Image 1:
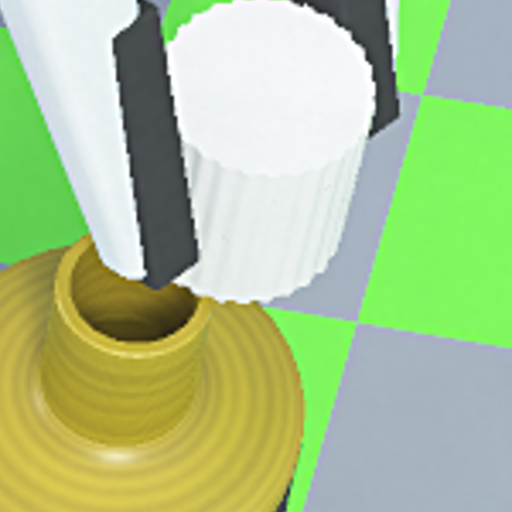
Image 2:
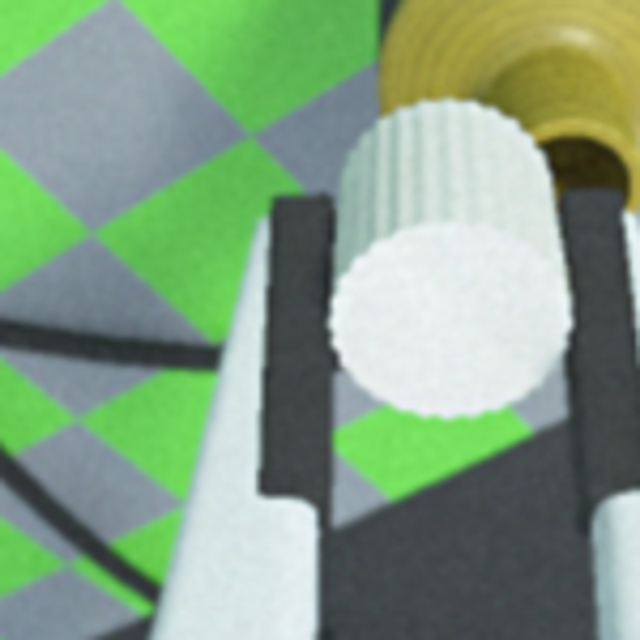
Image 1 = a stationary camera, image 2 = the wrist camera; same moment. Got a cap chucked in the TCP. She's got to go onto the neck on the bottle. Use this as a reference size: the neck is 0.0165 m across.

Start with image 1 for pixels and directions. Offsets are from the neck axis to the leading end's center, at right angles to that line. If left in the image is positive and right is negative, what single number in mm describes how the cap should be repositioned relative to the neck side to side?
+9.0 mm
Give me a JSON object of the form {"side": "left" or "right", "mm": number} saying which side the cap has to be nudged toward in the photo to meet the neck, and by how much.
{"side": "left", "mm": 9.0}
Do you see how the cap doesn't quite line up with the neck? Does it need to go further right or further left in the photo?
It needs to go further left.
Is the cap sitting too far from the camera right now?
Yes
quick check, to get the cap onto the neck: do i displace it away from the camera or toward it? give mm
toward the camera, 9.7 mm
